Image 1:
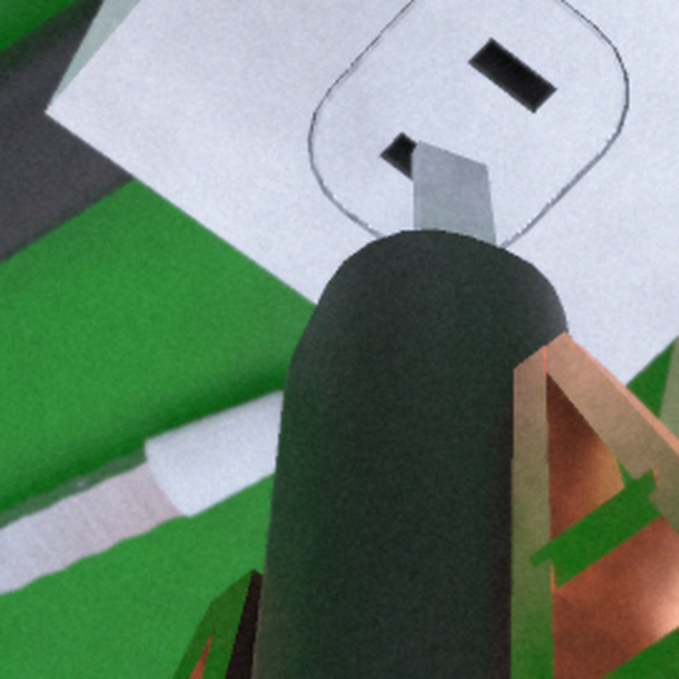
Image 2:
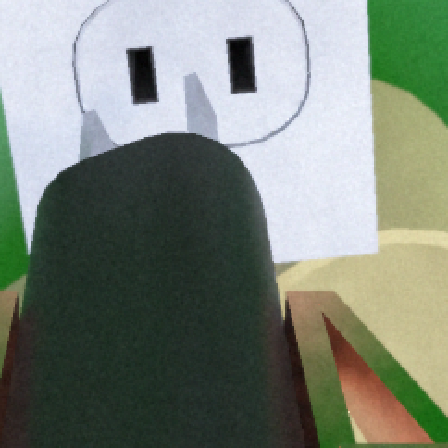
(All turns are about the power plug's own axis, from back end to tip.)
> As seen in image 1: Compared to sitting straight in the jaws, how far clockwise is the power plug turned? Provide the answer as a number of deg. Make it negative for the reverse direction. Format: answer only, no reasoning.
-23
